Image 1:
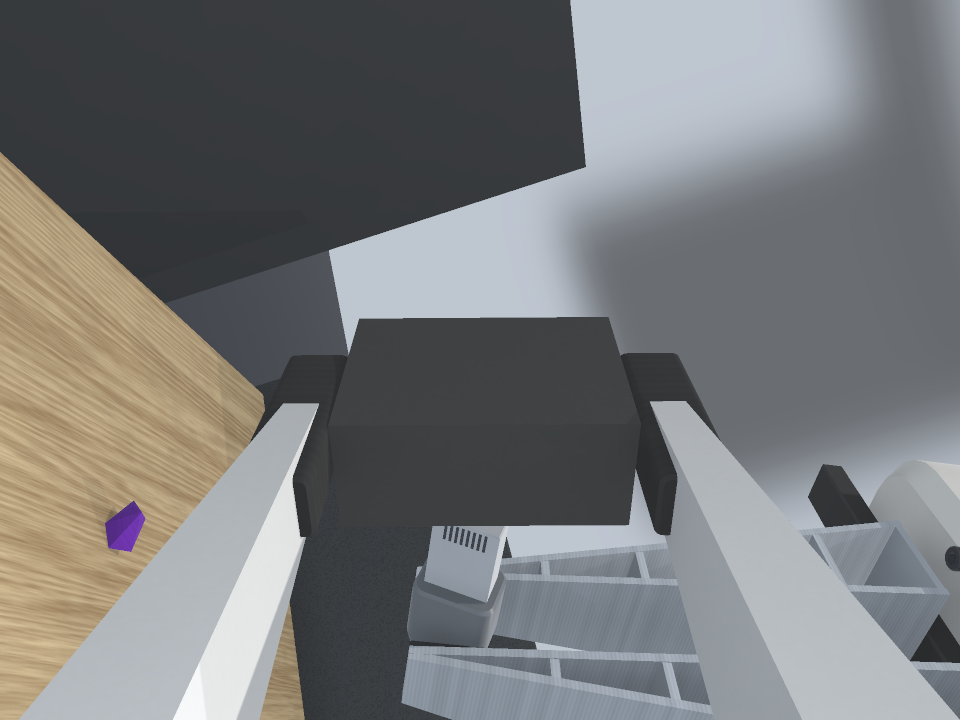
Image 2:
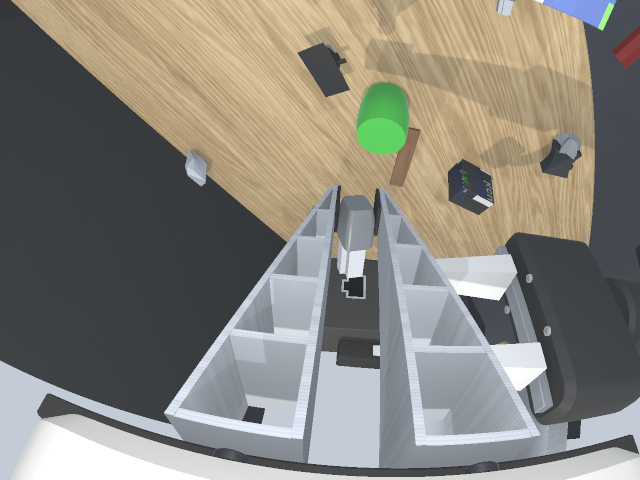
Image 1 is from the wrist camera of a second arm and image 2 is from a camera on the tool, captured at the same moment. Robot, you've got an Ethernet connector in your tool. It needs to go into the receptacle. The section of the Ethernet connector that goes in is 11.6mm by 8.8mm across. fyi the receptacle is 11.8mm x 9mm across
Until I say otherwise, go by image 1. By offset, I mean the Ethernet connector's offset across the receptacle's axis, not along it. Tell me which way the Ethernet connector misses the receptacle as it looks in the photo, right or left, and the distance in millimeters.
Right, 1.0 millimeters
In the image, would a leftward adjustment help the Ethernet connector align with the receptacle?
Yes
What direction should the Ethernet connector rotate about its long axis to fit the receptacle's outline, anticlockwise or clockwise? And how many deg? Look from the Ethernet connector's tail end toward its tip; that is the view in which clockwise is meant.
18° clockwise
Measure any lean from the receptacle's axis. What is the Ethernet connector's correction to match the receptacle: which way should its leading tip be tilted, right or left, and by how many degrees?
Left, 9 degrees
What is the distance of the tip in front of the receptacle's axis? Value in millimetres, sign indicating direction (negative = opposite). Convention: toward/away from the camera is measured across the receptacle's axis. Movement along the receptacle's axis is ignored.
-3.2
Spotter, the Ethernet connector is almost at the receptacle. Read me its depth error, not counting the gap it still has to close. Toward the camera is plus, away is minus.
-3.2 mm
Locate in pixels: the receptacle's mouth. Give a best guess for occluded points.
(466, 468)
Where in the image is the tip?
(473, 515)
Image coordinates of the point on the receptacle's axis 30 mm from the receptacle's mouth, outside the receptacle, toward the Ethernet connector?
(469, 603)
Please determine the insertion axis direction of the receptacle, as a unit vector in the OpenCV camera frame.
[-0.01, -0.86, -0.51]
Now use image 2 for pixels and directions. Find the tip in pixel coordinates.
(350, 269)
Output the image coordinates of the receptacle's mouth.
(356, 286)
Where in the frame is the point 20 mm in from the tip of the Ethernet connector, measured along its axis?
(354, 229)
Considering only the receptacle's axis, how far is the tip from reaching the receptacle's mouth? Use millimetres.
12.6 mm
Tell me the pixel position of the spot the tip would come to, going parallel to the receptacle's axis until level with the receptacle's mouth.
(349, 287)
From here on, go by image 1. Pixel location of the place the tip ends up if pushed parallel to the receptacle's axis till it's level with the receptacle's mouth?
(472, 455)
